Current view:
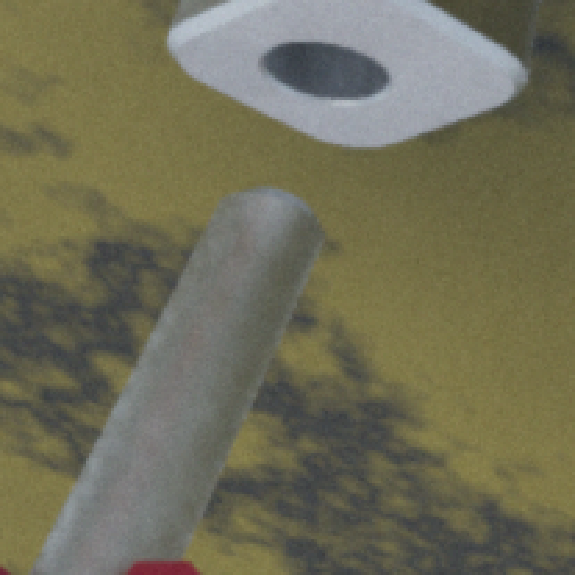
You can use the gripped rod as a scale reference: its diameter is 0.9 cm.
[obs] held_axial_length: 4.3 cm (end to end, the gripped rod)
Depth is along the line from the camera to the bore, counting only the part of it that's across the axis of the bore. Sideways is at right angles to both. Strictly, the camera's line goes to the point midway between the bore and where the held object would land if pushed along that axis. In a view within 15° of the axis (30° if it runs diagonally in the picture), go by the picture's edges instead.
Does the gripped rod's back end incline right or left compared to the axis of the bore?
left
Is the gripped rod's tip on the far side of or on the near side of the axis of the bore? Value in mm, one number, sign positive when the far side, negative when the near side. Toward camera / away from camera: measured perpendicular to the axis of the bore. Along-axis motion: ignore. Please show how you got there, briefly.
Tip at (279, 206), bore at (326, 74)
Gap along the axis ≈ 9.6 mm
Pushed straight in, it lands at (304, 107)
Its miss has a component of 35.9 px to the far side
Scale that way ≈ 5.38 px/mm
Offset = 35.9 / 5.38 = 6.7 mm
So: 6.7
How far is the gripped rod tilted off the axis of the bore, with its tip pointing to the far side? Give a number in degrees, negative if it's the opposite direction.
4
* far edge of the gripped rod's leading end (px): (275, 222)
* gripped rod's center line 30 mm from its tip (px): (109, 563)
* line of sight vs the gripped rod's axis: 63°
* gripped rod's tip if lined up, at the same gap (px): (301, 177)
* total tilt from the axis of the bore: 11°
